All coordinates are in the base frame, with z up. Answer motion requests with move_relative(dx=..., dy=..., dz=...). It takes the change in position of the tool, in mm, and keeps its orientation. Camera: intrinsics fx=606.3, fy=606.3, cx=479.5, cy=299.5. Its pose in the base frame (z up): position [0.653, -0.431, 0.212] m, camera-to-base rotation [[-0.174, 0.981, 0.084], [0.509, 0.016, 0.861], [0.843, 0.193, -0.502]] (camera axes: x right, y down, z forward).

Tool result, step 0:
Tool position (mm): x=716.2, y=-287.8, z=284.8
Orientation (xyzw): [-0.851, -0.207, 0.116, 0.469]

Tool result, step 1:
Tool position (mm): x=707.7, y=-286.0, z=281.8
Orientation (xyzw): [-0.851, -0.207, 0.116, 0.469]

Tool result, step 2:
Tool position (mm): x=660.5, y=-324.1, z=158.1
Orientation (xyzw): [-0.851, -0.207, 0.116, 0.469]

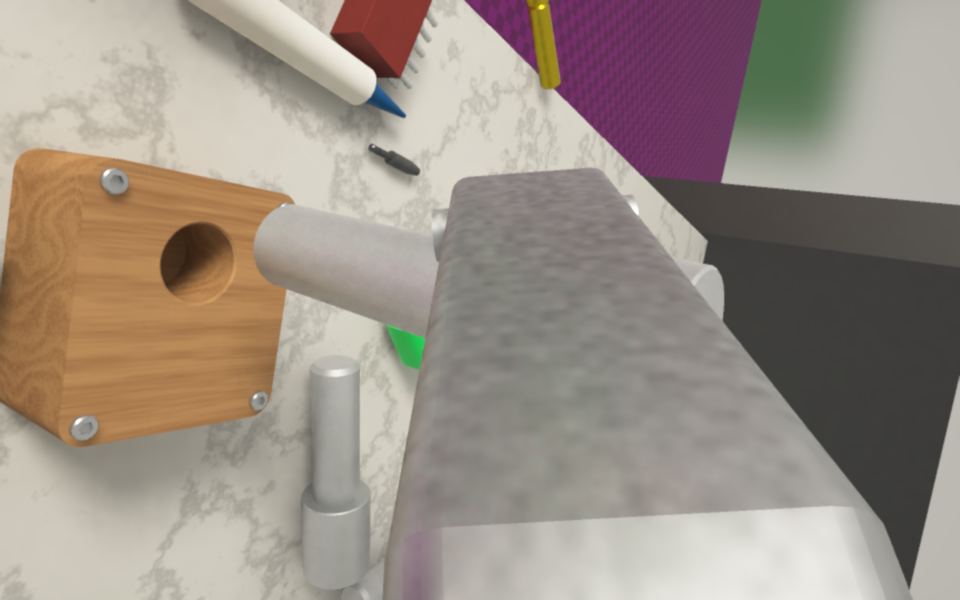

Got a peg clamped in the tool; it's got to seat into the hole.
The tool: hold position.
move_relative(dx=0.0, dy=0.0, dz=0.0)
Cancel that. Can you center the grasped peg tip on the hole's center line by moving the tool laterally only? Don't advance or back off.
move_relative(dx=10.2, dy=0.3, dz=0.0)
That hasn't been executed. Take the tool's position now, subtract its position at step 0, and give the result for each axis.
x=-55.7, y=-36.3, z=-126.7
